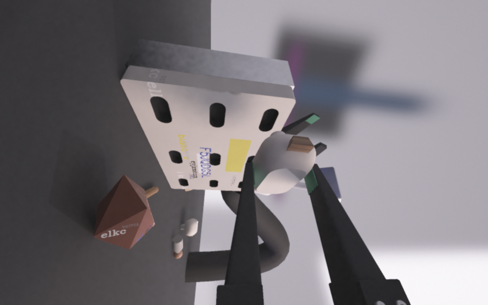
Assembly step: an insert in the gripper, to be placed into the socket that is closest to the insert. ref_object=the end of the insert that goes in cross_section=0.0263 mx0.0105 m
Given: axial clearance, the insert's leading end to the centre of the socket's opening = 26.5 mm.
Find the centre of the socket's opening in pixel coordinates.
[268, 121]

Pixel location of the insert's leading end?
[273, 141]

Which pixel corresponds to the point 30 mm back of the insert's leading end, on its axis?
[278, 180]

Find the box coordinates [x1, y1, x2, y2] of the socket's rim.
[258, 108, 278, 131]

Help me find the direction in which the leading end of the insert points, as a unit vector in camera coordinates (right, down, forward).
[-0.02, -0.84, 0.54]

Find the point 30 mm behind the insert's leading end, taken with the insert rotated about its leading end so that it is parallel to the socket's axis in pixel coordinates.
[278, 180]

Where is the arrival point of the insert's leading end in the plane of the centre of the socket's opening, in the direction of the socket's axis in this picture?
[269, 114]

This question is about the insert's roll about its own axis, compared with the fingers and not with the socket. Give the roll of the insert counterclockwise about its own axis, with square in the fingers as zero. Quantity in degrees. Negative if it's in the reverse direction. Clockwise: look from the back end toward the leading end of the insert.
-8

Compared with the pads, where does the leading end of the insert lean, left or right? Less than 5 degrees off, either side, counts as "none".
none

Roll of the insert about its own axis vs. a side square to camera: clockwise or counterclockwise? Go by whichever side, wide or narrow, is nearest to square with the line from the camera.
clockwise

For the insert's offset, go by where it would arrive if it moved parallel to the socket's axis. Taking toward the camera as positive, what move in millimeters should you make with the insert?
-7 mm

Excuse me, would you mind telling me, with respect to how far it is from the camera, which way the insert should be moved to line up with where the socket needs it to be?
Farther from the camera
